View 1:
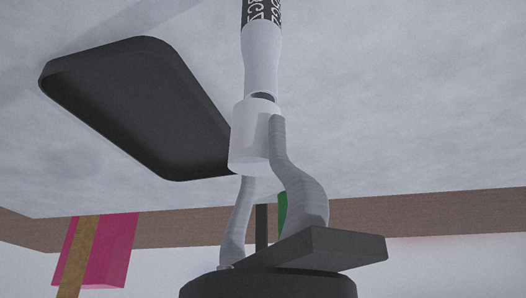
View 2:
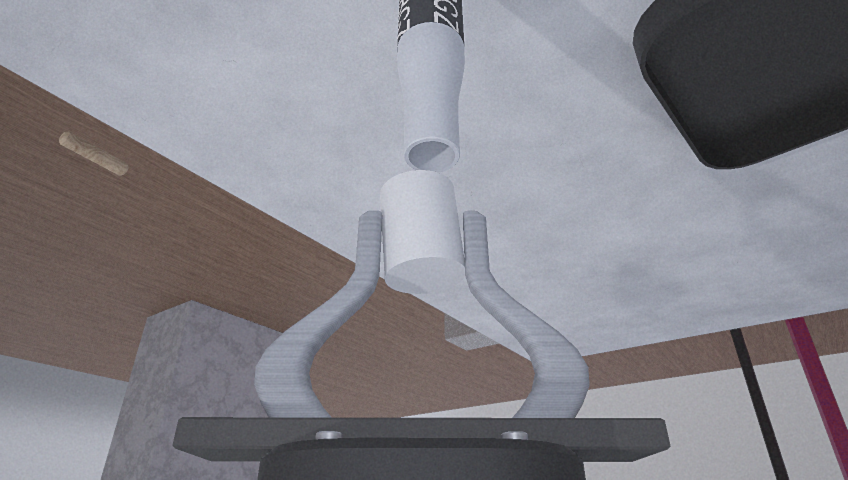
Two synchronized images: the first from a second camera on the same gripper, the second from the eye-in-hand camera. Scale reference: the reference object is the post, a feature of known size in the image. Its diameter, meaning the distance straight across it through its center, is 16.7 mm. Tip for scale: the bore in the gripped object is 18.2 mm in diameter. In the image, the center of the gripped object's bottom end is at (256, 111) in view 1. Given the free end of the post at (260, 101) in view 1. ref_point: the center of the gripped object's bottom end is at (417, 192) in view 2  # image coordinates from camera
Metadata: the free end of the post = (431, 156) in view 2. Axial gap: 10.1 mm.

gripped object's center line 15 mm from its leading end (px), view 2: (421, 236)
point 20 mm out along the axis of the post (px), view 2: (432, 213)

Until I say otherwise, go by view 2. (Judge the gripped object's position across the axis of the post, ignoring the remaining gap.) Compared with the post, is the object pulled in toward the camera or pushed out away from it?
Pushed out

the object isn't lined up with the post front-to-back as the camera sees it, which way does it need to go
forward, toward the camera
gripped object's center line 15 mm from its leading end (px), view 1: (255, 140)
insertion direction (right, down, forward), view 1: [0.00, -0.87, 0.50]
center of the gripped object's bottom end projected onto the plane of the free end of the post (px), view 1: (256, 93)
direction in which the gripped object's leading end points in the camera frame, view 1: [0.04, -0.90, 0.43]

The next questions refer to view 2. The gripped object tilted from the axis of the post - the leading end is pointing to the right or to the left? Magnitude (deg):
5 degrees left
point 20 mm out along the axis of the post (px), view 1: (260, 136)

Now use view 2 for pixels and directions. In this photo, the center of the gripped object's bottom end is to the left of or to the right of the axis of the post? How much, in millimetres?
4.3 mm left
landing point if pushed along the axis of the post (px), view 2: (417, 164)
